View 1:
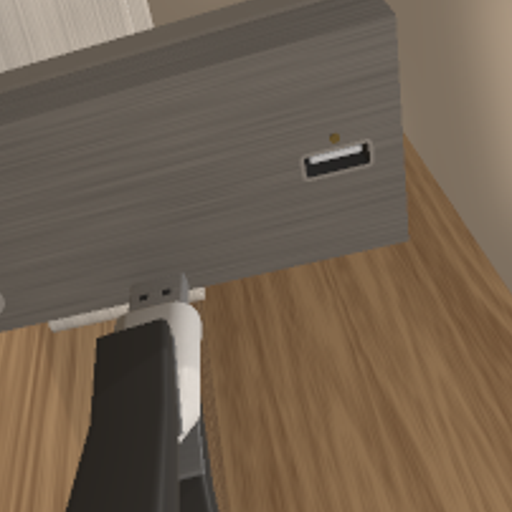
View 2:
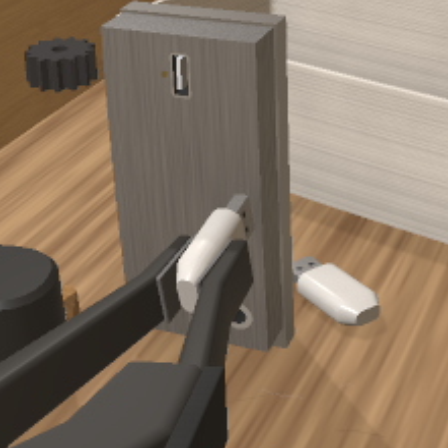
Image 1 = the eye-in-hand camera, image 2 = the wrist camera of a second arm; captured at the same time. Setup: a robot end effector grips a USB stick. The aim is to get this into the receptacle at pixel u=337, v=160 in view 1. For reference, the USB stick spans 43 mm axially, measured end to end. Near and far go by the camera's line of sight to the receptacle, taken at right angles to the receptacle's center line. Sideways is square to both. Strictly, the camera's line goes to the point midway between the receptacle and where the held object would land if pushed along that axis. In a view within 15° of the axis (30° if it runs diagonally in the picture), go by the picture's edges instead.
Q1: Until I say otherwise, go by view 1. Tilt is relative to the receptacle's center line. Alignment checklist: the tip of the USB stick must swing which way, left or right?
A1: left

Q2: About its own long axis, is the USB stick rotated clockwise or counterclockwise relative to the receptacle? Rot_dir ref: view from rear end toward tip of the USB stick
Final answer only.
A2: counterclockwise

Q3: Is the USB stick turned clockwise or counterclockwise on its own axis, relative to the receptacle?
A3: counterclockwise

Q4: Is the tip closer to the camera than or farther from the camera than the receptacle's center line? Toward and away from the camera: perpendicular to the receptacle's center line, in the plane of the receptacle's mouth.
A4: farther
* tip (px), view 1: (160, 284)
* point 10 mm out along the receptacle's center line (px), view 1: (349, 188)
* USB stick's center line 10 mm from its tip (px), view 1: (157, 316)
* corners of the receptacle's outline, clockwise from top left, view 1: (303, 158), (368, 142), (370, 163), (306, 178)
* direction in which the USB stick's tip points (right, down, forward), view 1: [0.09, -0.66, 0.75]
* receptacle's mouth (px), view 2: (180, 75)
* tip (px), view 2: (245, 211)
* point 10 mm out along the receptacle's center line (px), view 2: (165, 88)
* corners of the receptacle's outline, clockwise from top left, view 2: (171, 55), (186, 56), (188, 96), (174, 94)
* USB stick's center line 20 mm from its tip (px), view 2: (220, 249)
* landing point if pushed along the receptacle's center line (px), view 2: (247, 208)
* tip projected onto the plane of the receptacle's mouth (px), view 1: (159, 280)

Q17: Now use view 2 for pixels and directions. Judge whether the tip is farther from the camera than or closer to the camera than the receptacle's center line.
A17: farther

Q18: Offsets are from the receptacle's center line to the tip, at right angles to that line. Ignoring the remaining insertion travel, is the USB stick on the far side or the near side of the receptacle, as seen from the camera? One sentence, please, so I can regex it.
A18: It is on the far side.
